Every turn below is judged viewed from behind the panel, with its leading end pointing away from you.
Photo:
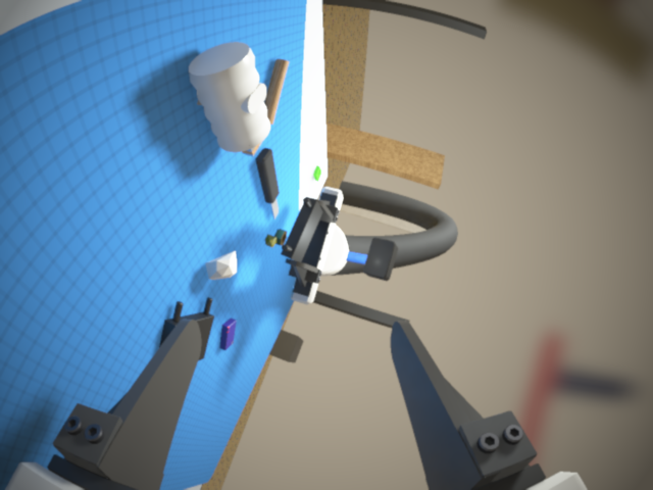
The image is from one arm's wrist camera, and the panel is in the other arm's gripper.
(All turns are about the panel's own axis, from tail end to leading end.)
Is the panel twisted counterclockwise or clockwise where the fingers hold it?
Counterclockwise
